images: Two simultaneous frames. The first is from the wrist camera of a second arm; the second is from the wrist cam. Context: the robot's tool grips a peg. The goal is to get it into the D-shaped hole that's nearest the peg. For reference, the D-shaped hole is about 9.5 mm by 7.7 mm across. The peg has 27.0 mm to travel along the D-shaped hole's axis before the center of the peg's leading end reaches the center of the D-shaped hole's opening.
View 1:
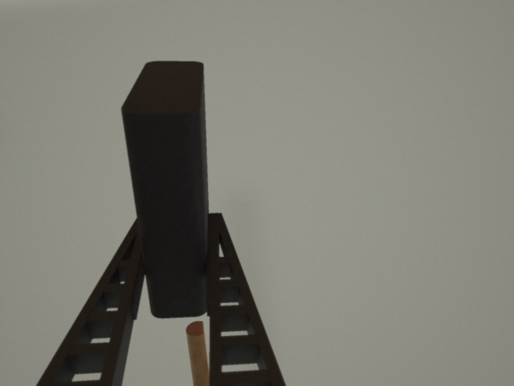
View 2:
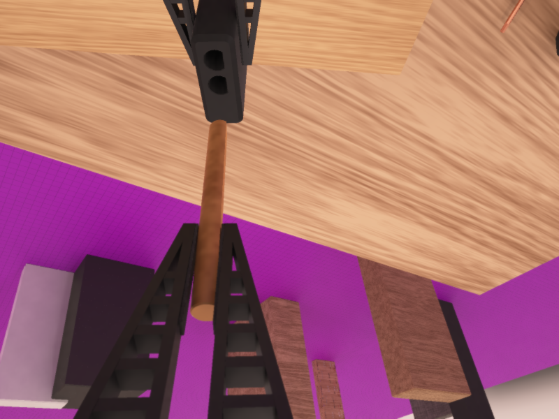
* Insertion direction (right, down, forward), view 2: [0.01, -0.81, 0.58]
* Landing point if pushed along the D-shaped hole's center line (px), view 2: [225, 83]
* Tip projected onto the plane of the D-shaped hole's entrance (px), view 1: [193, 272]
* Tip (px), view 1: [197, 327]
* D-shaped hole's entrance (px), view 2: [219, 85]

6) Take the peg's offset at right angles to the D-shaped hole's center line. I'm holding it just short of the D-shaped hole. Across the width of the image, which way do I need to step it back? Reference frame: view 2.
To the left.

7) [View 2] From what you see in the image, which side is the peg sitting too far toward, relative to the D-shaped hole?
The right

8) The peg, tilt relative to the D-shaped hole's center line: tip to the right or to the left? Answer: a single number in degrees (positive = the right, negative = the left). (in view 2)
-1
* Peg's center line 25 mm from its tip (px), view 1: [203, 378]

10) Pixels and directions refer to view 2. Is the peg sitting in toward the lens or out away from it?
in
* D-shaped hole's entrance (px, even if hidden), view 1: [185, 270]

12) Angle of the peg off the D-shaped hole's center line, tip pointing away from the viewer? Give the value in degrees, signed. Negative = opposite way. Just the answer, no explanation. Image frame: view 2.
11

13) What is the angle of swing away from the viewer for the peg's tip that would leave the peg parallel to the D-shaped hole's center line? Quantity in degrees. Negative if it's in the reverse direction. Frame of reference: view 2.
-11
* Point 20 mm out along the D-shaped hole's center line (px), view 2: [215, 118]
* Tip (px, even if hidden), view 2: [220, 128]
